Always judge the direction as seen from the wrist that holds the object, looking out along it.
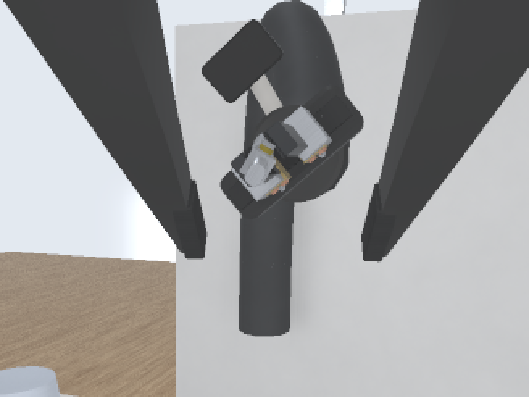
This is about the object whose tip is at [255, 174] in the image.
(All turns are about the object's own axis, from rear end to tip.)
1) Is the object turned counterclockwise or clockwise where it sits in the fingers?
clockwise
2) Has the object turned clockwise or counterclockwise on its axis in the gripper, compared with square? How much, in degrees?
18° clockwise
